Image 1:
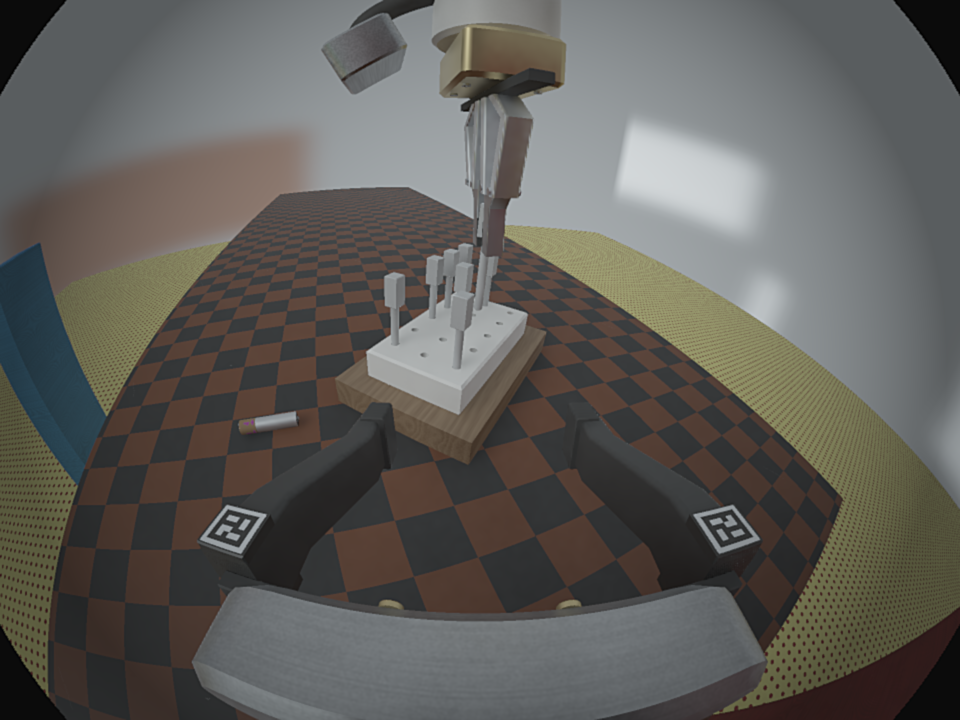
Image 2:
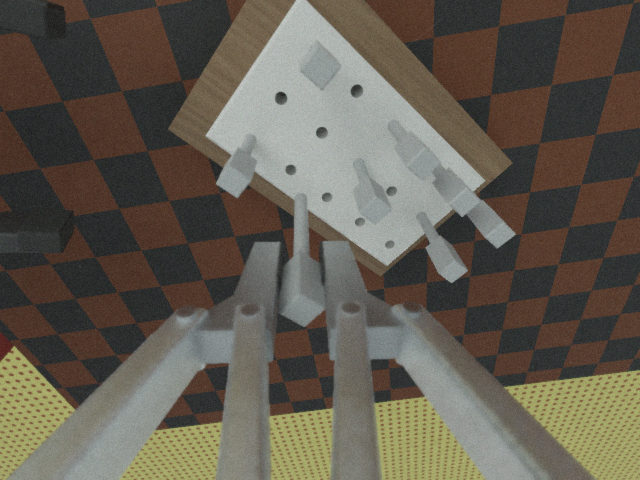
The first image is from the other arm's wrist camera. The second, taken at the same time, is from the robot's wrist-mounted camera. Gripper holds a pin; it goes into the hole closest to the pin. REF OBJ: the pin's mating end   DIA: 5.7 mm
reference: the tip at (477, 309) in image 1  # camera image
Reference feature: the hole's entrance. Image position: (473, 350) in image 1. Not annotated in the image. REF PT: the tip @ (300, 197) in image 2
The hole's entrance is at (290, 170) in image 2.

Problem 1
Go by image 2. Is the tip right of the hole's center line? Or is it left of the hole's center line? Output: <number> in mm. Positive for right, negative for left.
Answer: +5
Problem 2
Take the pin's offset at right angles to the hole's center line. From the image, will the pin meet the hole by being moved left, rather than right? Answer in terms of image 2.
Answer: Yes
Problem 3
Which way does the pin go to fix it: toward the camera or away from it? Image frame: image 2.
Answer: Toward the camera, 1 mm.
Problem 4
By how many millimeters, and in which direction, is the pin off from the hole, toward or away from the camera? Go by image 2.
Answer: 1 mm away from the camera
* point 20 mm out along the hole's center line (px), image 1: (476, 325)
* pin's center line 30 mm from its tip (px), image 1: (483, 267)
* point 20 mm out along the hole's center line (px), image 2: (289, 186)
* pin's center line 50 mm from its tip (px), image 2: (301, 264)
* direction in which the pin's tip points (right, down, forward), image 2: [-0.05, -0.55, 0.83]
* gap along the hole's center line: 29 mm
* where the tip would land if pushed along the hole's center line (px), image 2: (301, 172)
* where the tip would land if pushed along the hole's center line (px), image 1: (473, 346)
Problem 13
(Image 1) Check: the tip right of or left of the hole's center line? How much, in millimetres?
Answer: 0 mm
